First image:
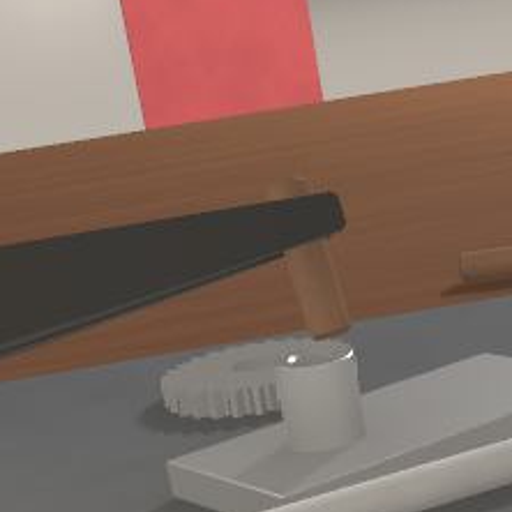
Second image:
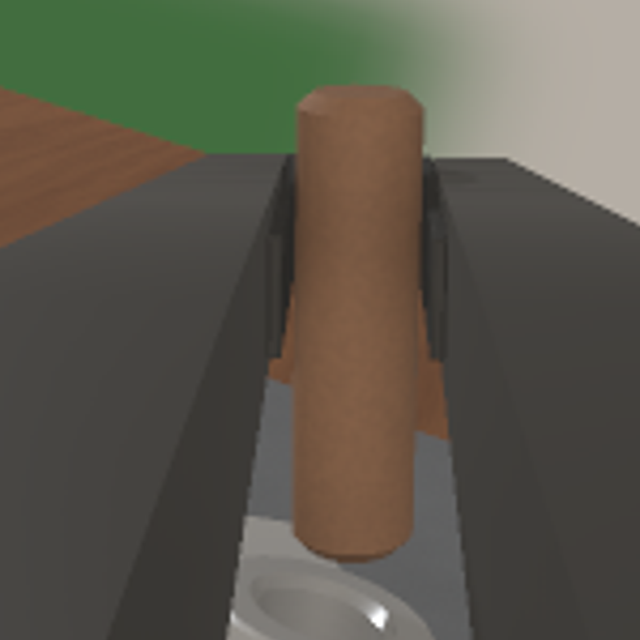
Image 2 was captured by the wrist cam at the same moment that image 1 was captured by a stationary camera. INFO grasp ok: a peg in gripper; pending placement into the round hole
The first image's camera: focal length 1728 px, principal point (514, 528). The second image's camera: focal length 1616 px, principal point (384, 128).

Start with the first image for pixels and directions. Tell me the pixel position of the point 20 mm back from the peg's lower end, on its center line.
(306, 253)
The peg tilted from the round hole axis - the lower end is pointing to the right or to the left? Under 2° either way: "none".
right
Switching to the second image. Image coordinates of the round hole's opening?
(323, 608)
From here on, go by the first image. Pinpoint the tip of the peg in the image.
(332, 336)
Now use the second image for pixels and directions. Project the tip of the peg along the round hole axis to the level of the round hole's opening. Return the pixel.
(338, 586)
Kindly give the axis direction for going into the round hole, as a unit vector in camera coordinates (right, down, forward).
[-0.29, 0.95, 0.10]
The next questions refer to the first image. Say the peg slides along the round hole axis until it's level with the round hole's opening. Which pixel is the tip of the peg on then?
(335, 352)
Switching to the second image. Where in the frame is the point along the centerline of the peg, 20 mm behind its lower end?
(356, 306)
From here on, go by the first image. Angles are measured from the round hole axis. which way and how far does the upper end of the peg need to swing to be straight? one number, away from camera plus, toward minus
-14.2°
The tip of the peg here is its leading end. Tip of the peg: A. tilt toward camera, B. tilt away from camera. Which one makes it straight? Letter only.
B
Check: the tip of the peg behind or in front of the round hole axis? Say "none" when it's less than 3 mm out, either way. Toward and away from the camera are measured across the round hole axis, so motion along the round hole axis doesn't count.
none
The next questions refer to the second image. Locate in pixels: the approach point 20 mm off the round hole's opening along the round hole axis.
(397, 370)
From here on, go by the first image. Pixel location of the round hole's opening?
(313, 356)
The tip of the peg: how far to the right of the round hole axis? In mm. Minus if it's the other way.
5.2
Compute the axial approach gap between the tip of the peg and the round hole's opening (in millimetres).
3.8
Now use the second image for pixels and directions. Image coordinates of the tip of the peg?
(351, 543)
